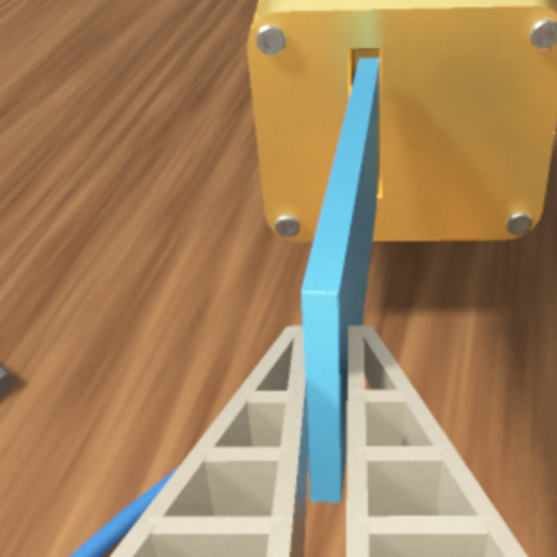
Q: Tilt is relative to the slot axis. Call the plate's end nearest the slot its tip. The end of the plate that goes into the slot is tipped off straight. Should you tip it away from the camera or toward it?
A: toward
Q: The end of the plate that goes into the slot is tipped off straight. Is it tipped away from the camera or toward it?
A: away
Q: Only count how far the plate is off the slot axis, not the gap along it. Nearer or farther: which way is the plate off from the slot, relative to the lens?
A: Nearer
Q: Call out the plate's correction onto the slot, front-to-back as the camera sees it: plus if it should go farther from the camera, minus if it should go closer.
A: +1 mm
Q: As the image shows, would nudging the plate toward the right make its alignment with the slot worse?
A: Yes
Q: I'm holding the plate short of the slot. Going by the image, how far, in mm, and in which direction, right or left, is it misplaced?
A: 1 mm, right
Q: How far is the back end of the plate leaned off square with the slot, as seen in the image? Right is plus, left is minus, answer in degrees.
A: -3°
